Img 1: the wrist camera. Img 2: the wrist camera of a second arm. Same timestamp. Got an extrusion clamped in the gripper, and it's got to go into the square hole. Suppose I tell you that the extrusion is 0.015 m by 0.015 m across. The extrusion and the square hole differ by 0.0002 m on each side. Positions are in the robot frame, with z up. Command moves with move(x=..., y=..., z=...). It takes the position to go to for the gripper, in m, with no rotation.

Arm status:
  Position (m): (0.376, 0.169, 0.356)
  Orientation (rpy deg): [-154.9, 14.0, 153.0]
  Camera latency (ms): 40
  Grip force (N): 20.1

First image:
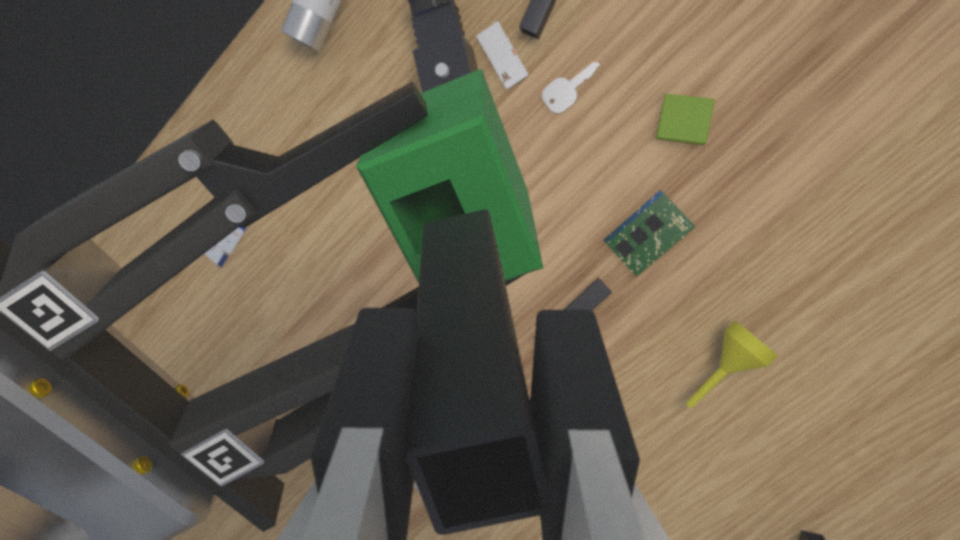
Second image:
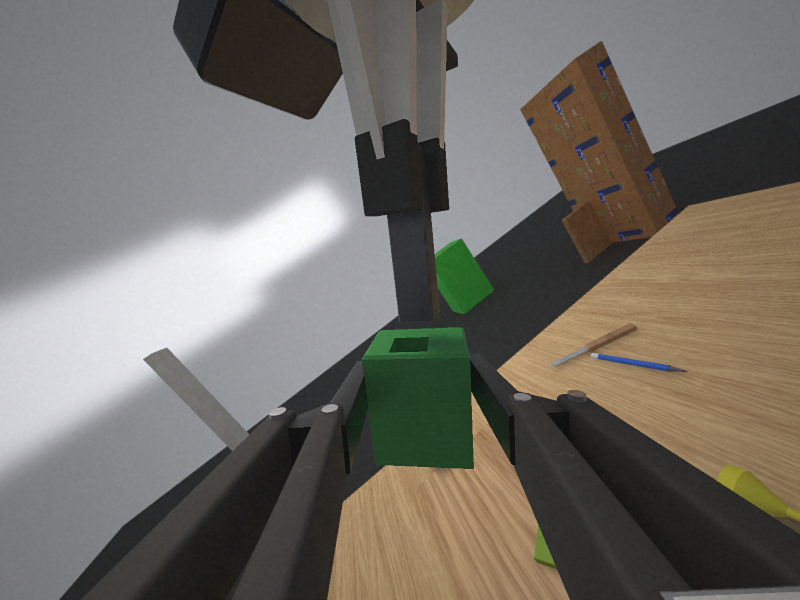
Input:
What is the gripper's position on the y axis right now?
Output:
0.169 m
